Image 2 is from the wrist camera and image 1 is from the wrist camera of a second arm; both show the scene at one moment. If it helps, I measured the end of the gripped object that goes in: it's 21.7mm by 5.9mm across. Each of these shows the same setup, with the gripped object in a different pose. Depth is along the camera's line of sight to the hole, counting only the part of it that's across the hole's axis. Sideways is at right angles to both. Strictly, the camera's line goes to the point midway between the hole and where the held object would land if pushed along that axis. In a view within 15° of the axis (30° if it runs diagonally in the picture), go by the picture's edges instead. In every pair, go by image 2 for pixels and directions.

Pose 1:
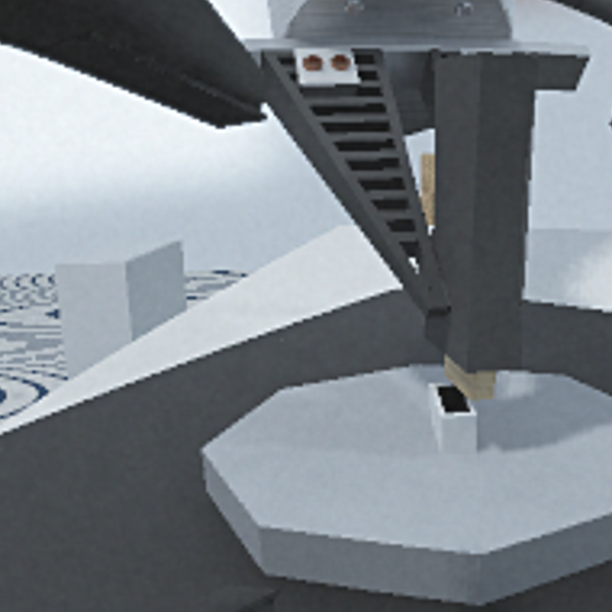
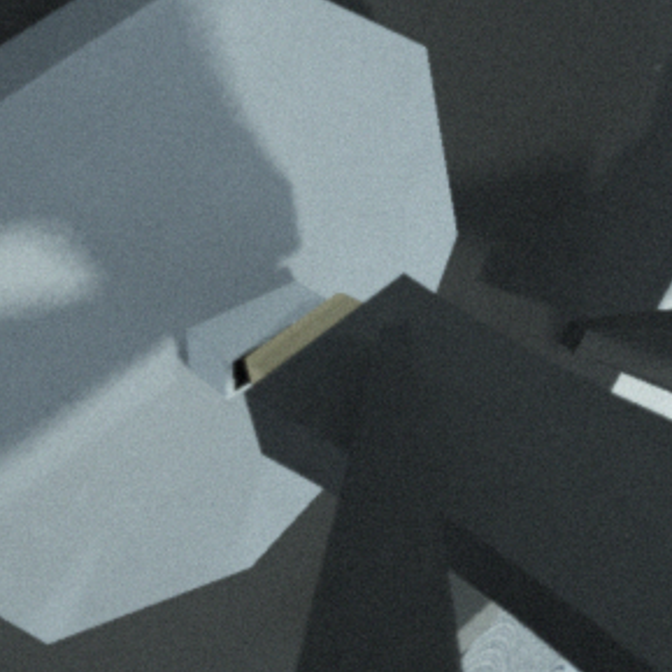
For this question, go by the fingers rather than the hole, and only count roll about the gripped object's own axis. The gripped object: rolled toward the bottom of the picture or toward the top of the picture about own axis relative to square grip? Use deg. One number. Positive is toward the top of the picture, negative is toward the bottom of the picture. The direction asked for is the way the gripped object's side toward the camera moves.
0.0
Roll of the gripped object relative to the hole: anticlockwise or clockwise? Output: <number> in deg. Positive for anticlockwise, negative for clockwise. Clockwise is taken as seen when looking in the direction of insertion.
11.3
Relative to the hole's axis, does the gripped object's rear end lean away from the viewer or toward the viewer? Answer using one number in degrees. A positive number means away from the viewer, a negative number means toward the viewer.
-1.9
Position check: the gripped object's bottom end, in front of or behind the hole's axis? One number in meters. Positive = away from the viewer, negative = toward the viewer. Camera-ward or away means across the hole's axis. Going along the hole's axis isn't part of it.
-0.0030
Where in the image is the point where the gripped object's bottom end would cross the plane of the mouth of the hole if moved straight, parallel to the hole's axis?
(285, 329)
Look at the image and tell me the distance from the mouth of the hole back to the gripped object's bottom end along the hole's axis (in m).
0.0027

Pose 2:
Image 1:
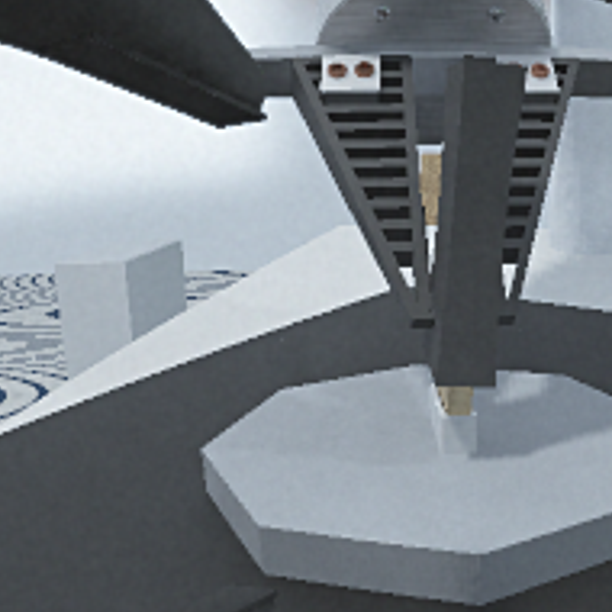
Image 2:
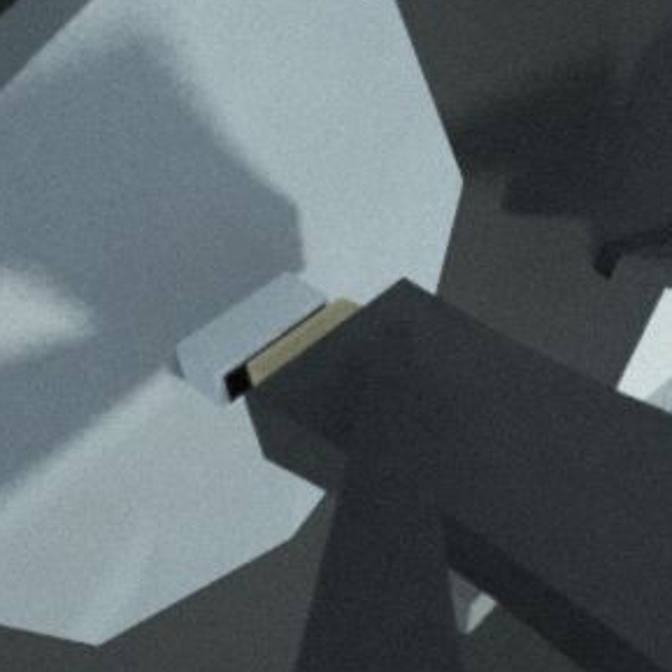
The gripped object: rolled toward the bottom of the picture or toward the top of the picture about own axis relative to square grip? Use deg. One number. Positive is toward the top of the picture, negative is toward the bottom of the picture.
0.0
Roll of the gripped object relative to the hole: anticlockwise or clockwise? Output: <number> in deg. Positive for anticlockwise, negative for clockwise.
-0.4
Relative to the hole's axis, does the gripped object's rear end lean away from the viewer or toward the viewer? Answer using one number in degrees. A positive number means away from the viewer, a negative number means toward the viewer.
-4.4
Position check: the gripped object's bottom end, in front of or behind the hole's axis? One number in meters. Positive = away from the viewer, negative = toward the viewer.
0.0021
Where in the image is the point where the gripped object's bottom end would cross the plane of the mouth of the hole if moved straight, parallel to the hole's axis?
(295, 341)
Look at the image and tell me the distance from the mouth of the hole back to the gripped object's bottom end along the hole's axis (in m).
0.0005
